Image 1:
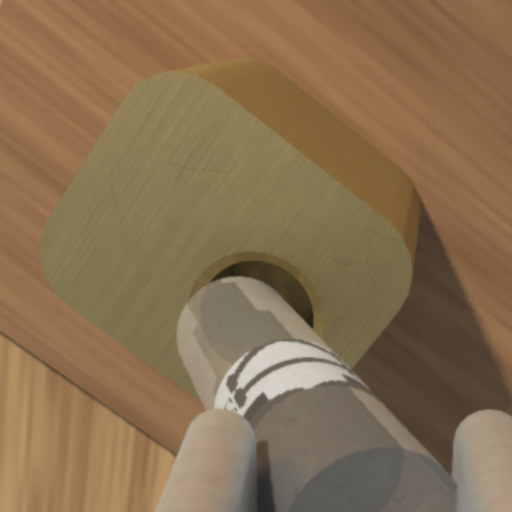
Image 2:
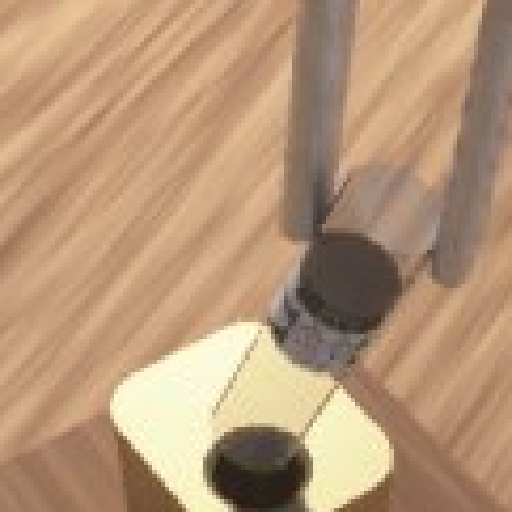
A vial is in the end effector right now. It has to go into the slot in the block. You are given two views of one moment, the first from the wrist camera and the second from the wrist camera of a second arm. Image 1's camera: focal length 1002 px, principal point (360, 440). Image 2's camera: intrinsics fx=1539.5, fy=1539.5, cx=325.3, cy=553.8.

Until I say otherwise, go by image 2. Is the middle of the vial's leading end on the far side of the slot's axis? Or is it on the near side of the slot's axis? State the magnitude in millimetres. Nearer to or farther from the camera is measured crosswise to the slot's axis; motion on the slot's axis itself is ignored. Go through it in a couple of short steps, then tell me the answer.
Image 2: tip at (251, 433), slot at (258, 467)
Image 1: tip at (235, 333), slot at (254, 320)
Let g be the gap along the axis, d the offset away from image 2's camera, and s the offset to the right in image 2
s ≈ -1.2 mm
In image 2 it looks 7.3 mm out along the axis: 0.62 g + 0.78 d = 7.3
In image 1 it looks 3.6 mm out along the axis: 0.33 g - 0.57 d - 0.76 s = 3.6
Solving: g = 10.2 mm, d = 1.2 mm
So: 1.2 mm to the far side

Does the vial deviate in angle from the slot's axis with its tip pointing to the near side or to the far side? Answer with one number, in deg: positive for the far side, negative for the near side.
+7

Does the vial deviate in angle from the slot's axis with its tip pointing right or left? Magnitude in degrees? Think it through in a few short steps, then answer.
Tip at (251, 433)
50 mm back along its center line: (338, 296)
If it were straight, that would be at (244, 263)
The difference has a component of 92.3 px right
At about 5.31 px/mm, that's 92.3 / 5.31 = 17.4 mm
Its rear end leans asin(17.4 / 50) = 20° that way, so its tip points left
So: 20° left

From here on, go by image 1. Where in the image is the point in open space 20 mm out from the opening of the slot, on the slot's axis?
(232, 355)

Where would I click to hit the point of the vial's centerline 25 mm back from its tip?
(266, 379)

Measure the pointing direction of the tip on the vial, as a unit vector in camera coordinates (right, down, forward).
[-0.29, -0.36, 0.88]

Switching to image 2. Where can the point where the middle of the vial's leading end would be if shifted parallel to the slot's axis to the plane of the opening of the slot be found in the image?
(252, 463)

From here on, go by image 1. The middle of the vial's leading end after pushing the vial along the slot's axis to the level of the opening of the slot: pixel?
(246, 316)
